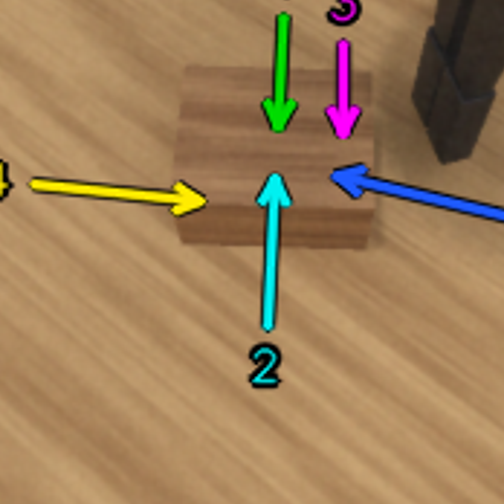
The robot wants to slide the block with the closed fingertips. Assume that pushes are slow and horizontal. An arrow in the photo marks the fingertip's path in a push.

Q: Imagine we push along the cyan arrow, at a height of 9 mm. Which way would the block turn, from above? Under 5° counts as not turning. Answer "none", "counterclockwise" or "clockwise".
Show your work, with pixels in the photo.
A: The push goes from [268, 326] to [275, 179].
In the photo, it goes mostly up.
The center of mass is at [275, 158].
The push's line passes through the center of mass.
Pushing up, through the center of mass, slides it with almost no turn.
Answer: none
